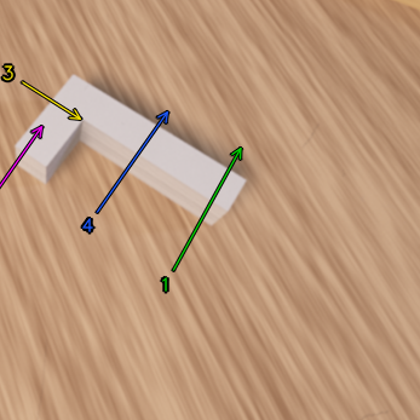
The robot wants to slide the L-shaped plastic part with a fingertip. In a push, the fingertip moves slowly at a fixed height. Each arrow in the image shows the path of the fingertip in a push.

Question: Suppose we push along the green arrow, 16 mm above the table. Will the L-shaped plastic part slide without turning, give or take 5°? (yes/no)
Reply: no
